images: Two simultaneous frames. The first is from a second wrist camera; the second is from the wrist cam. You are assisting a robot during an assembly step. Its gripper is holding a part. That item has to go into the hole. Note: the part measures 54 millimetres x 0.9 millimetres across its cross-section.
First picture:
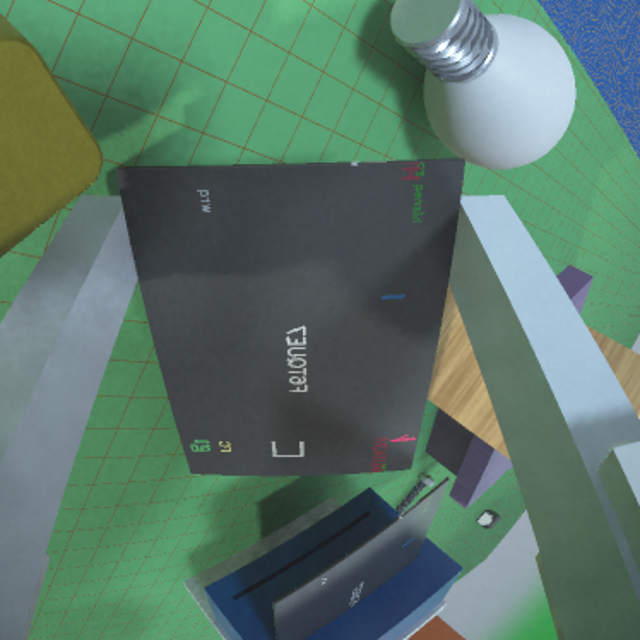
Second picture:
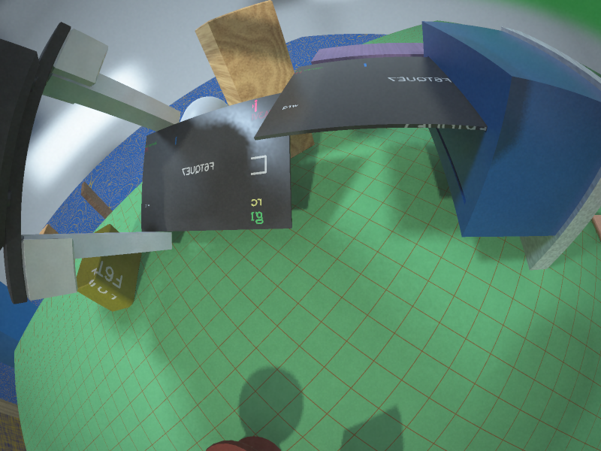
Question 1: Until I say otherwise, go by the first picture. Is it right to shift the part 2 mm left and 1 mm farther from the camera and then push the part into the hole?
No. That move goes the wrong way. Turn the part 37 degrees counterclockwise, as seen from its rear end. Move the part 2 mm right and 1 mm farther from the camera. Then guide it straight in.

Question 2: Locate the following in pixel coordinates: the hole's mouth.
[305, 555]

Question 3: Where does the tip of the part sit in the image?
[300, 474]

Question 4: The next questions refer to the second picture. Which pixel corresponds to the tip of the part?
[290, 154]

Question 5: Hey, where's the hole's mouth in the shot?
[443, 143]

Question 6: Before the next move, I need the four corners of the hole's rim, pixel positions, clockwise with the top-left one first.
[427, 106], [465, 198], [464, 203], [427, 110]

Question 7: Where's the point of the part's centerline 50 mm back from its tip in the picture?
[187, 171]

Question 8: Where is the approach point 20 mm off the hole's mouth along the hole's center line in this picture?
[388, 143]

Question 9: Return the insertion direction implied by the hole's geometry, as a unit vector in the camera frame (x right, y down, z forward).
[0.95, 0.00, -0.31]

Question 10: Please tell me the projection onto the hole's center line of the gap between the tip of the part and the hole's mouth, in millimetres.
55 mm

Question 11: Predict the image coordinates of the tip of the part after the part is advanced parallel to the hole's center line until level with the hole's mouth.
[445, 148]

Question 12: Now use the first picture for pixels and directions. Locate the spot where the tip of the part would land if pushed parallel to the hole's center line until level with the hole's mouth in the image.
[298, 557]
